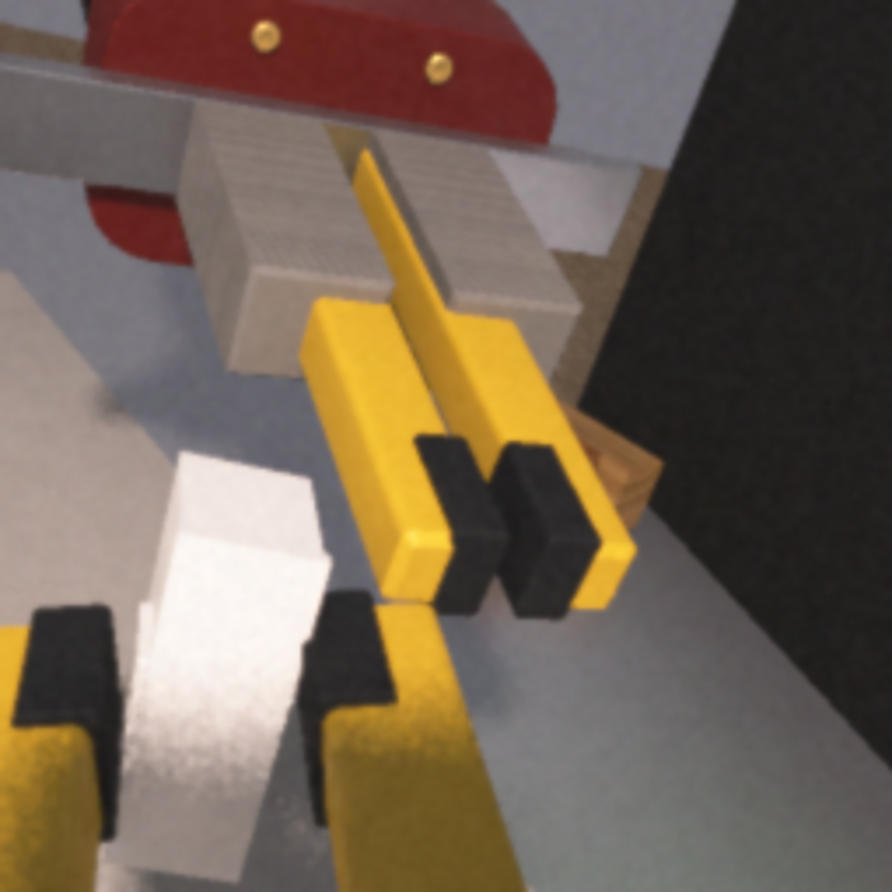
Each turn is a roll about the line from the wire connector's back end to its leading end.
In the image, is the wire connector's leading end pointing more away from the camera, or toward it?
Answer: Away
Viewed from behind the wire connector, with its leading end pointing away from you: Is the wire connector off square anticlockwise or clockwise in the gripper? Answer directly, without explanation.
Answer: Clockwise
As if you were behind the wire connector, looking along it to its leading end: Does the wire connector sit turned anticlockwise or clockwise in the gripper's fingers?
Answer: Clockwise
